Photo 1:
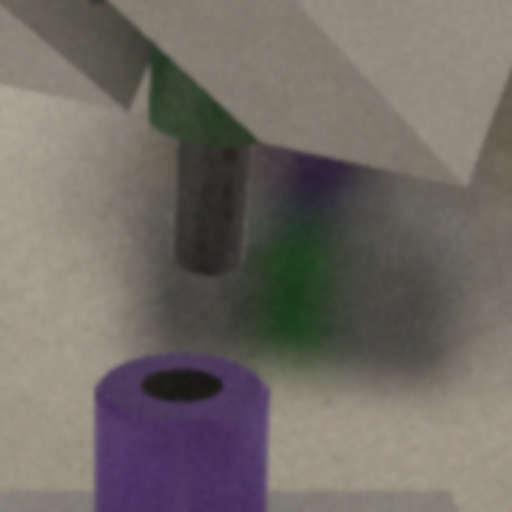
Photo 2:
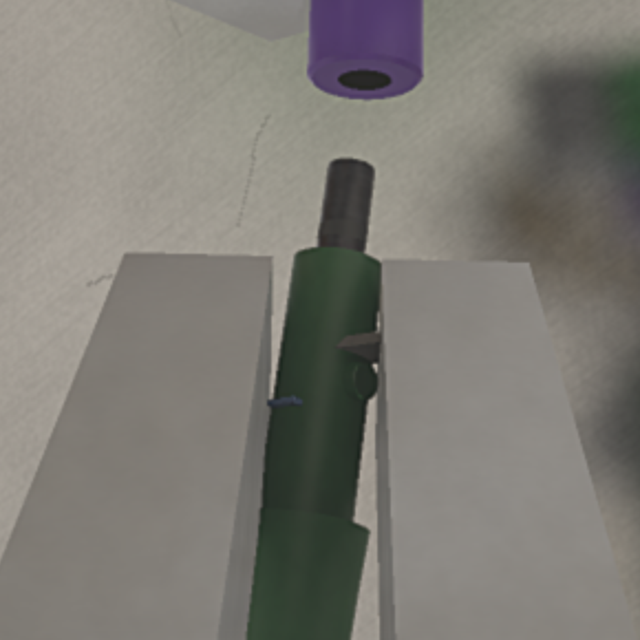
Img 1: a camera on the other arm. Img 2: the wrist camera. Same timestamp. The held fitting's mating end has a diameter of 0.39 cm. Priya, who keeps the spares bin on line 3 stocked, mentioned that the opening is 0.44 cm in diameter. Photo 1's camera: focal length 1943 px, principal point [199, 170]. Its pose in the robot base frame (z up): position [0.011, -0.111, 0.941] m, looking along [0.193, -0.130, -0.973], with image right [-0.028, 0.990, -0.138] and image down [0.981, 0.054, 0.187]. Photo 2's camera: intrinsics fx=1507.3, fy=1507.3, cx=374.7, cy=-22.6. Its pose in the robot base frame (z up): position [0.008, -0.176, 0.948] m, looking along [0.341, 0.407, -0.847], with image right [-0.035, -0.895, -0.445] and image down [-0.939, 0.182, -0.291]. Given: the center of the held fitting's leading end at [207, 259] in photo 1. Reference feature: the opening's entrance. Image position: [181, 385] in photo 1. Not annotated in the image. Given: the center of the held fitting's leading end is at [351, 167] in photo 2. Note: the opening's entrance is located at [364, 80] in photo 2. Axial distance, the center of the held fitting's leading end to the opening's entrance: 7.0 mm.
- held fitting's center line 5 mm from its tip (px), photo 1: [213, 171]
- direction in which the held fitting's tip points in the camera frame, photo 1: [-0.06, 0.91, 0.41]
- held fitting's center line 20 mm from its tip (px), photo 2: [317, 422]
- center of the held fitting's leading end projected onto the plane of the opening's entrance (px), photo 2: [354, 84]
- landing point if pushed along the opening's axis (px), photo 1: [205, 383]

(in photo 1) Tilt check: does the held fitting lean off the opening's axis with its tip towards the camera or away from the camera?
away

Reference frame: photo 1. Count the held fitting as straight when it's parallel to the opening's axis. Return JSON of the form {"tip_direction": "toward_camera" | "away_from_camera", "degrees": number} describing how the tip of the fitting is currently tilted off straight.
{"tip_direction": "away_from_camera", "degrees": 6}

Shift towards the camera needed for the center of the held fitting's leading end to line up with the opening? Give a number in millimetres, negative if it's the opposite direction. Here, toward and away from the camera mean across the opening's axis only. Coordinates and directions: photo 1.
0.3

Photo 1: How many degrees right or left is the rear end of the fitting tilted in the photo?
3° right.

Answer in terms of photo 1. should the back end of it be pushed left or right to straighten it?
left

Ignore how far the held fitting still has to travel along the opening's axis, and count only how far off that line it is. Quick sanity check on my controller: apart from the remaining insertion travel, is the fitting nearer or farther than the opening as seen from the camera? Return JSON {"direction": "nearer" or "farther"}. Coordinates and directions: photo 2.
{"direction": "farther"}

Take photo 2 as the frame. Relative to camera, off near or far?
Far
